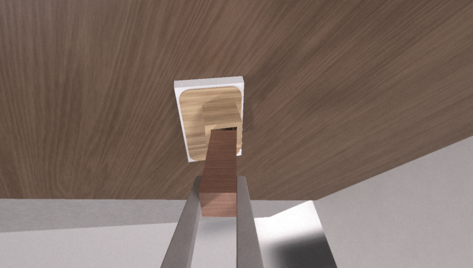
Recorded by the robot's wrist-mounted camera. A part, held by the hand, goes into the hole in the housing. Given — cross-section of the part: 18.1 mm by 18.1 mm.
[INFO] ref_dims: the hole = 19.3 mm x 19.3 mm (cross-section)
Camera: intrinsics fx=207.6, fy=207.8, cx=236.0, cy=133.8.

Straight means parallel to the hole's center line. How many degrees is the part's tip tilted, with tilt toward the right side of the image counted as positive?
10°
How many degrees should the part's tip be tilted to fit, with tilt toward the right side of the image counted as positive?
-10°
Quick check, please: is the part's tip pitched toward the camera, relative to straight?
No
